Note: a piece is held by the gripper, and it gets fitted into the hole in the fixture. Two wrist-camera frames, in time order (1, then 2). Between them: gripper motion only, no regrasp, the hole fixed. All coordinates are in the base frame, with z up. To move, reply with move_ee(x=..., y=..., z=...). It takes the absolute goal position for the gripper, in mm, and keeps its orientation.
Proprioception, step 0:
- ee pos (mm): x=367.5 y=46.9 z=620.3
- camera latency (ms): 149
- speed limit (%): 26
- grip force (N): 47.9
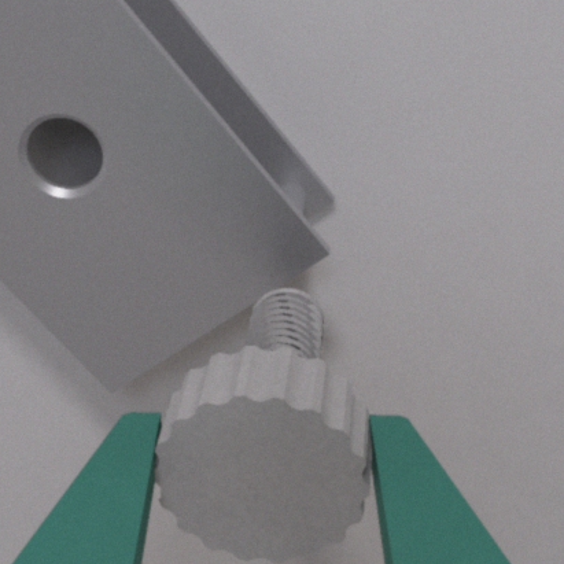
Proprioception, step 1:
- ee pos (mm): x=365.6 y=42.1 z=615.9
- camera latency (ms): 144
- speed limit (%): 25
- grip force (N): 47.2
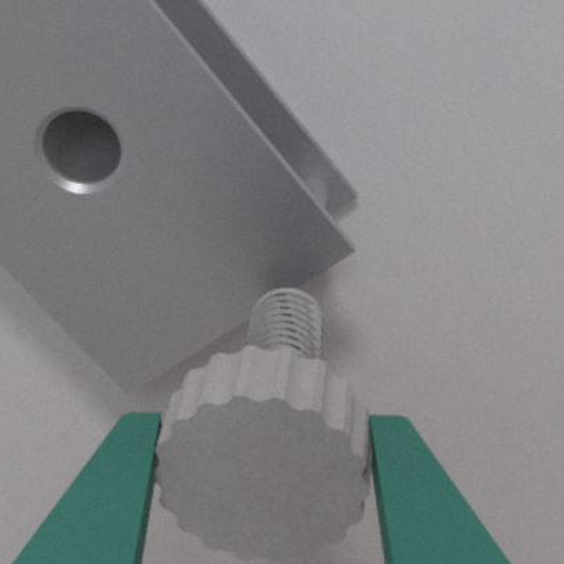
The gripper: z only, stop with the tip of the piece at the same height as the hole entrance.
move_ee(x=365.6, y=42.1, z=610.4)
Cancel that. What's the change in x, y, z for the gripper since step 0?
x=-1.9 y=-4.8 z=-4.4
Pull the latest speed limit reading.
25%
